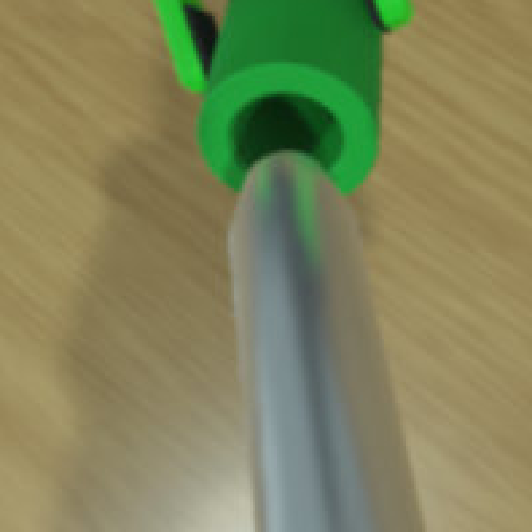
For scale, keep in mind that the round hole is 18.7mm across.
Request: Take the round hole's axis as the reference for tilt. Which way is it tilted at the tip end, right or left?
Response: left
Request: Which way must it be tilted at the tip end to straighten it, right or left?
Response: right
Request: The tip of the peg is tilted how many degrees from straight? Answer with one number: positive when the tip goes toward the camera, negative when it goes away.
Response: -1.9°
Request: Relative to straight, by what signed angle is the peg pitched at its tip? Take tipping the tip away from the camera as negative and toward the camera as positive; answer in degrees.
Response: -1.9°
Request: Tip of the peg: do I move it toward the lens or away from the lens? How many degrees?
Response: Toward the lens, 1.9°
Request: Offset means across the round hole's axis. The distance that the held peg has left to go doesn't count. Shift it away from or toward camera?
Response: Away
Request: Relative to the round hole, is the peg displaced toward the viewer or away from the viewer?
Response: Toward the viewer
